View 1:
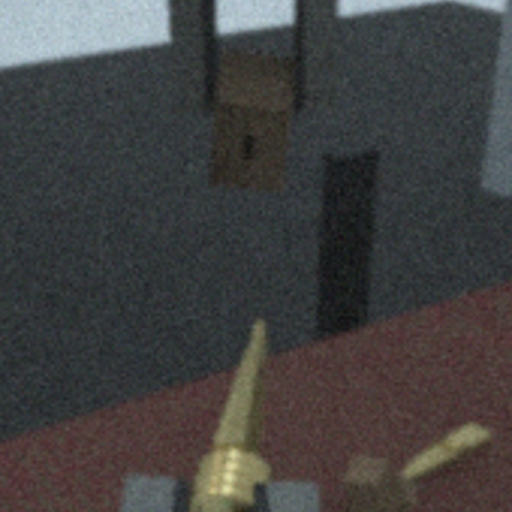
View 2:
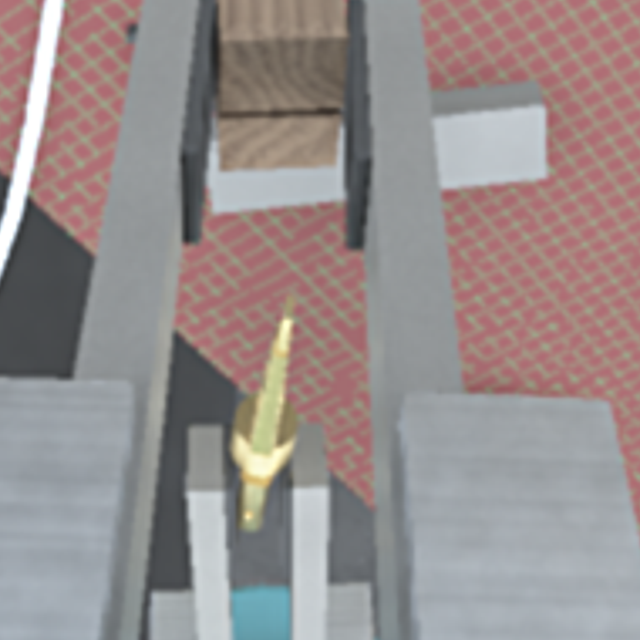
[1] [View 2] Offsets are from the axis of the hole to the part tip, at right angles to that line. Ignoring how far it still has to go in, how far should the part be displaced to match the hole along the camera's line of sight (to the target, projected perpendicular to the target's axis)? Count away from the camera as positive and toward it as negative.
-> -6.8 mm
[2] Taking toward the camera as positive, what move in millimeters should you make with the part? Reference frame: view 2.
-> 6.8 mm
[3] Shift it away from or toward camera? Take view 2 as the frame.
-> Toward
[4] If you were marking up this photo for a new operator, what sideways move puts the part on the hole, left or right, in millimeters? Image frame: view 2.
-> Left, 4.3 mm
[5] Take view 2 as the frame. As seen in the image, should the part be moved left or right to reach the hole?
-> Left
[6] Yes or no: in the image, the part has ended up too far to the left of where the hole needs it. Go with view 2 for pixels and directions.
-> No
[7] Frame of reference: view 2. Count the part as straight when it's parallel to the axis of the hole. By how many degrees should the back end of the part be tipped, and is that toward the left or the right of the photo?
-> 4°, toward the right.
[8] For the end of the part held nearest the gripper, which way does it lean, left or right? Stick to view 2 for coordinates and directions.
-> left
